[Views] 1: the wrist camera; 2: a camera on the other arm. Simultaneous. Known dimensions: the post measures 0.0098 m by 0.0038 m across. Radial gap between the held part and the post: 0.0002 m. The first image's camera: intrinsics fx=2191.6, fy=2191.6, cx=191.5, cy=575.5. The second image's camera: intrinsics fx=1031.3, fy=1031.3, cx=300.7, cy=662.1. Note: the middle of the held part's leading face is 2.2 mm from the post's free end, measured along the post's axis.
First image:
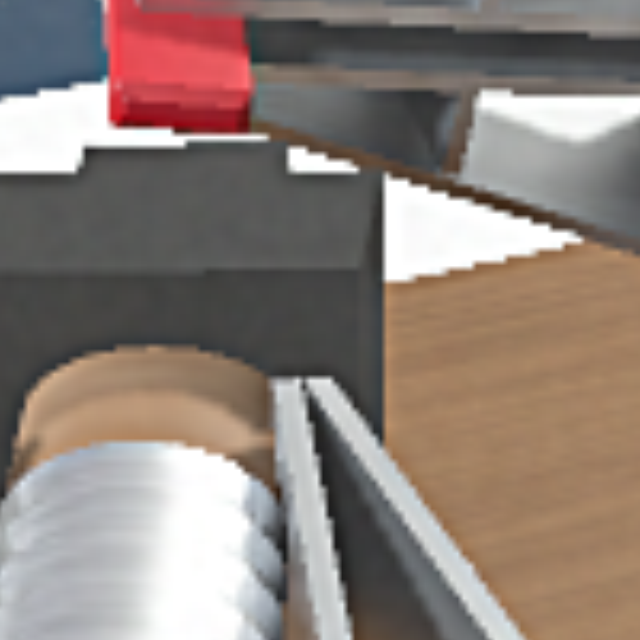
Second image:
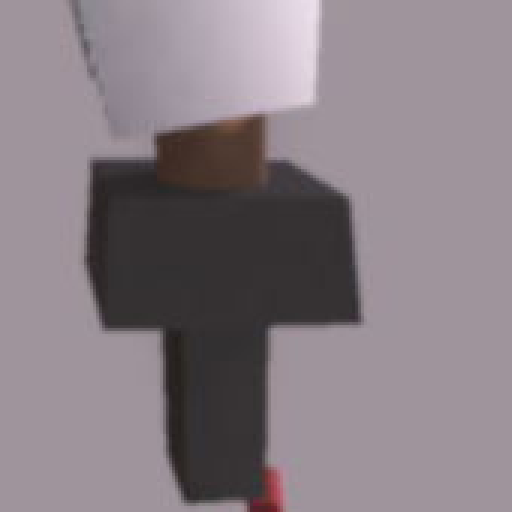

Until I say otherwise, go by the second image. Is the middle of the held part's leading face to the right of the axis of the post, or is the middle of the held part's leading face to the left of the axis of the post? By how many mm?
5.0 mm left

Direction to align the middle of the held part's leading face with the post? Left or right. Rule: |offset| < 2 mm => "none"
right

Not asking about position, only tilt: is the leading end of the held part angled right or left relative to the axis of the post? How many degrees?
6° left

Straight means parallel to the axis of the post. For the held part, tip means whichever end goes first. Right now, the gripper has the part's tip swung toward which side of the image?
Left

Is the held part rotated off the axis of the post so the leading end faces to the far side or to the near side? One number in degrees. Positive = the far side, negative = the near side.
-6

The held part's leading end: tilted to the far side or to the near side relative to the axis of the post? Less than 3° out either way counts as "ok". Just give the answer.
near side

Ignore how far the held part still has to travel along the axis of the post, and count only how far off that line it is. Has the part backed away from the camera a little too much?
No

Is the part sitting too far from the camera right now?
No

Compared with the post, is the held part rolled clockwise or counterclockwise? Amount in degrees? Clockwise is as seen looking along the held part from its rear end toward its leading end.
9° counterclockwise

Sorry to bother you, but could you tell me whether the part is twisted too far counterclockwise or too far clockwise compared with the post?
Counterclockwise

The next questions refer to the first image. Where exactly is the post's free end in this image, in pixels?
x=181, y=116

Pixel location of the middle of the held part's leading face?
x=189, y=196

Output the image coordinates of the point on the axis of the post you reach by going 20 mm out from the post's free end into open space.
x=190, y=287

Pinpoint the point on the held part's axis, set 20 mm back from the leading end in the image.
x=168, y=344

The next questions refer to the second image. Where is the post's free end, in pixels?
x=262, y=484

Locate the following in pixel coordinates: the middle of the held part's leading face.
x=213, y=475

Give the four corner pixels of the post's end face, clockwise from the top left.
x=250, y=466, x=271, y=464, x=275, y=503, x=253, y=505

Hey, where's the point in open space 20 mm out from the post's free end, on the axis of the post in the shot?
x=246, y=296

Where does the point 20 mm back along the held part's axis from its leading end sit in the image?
x=211, y=274

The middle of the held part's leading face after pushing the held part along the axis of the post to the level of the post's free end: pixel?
x=216, y=493

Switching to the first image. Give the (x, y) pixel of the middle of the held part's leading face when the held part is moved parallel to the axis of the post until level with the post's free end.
x=188, y=179

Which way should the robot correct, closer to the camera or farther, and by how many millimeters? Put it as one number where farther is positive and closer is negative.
-5.1 mm

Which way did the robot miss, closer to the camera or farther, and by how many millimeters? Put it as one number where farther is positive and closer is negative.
+5.1 mm
